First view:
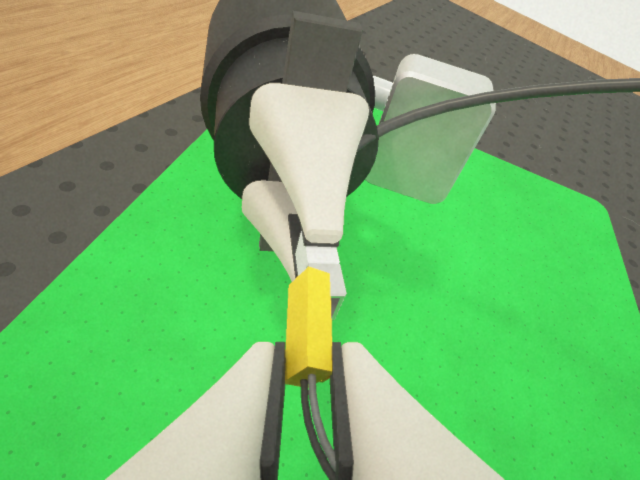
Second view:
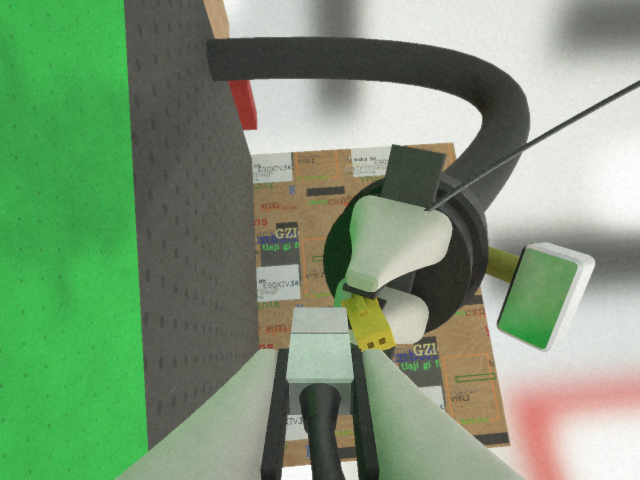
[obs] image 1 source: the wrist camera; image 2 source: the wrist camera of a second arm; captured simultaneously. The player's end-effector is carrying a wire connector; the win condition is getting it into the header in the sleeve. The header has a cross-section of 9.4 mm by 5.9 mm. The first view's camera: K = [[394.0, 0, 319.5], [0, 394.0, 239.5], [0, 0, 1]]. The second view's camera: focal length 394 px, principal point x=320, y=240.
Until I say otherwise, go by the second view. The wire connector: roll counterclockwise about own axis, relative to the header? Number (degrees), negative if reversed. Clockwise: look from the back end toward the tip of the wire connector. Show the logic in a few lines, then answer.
Across its tip, its midline runs from x=359, y=349 to x=393, y=337
Matched to the header, that would run from x=358, y=344 to x=394, y=342
So it's rolled about 19° clockwise
Answer: -19
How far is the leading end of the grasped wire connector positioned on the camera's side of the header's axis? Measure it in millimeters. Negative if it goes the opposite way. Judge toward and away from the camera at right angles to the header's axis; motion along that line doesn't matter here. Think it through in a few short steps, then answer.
The second view: tip at x=376, y=343, header at x=319, y=322
The first view: tip at x=309, y=278, header at x=324, y=308
Let g be the gap along the axis, d the offset away from the second view's camera, and s the offset to the right in the second view
s ≈ 13.0 mm
In the second view it looks -5.1 mm out along the axis: 0.57 g - 0.82 d + 0.1 s = -5.1
In the first view it looks -7.2 mm out along the axis: 0.85 g - 0.22 d - 0.48 s = -7.2
Solving: g = 1.1 mm, d = 8.6 mm
Answer: -8.6
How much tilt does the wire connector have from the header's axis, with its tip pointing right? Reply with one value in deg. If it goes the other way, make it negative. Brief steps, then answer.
Tip at x=376, y=343
20 mm back along its center line: x=361, y=307
If it were straight, that would be at x=367, y=300
The difference has a component of 7.0 px left
At about 3.41 px/mm, that's 7.0 / 3.41 = 2.1 mm
Its back end leans asin(2.1 / 20) = 6° that way, so its tip points right
Answer: 6
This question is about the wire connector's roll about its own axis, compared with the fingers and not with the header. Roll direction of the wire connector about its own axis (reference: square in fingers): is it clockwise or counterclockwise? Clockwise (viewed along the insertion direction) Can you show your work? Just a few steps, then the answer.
Across its tip, its midline runs from x=359, y=349 to x=393, y=337
Square in the fingers, that would run from x=359, y=341 to x=394, y=345
So it's rolled about 29° clockwise
Answer: Clockwise
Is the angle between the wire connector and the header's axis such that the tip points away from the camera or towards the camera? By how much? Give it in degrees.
Towards, 6°
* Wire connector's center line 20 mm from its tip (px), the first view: x=307, y=365
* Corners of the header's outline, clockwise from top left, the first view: x=317, y=297, x=340, y=298, x=331, y=318, x=310, y=318
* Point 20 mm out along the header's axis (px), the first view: x=337, y=384
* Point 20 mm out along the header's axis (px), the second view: x=319, y=281
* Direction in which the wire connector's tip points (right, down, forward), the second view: [0.09, 0.28, -0.96]
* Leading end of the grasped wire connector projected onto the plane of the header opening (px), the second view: x=377, y=346
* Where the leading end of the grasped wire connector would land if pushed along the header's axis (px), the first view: x=308, y=274
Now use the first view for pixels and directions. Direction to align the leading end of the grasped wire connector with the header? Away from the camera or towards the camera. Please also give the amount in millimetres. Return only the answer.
Away, 15.4 mm
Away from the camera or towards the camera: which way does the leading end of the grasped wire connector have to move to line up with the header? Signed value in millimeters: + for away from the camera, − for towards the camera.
15.4
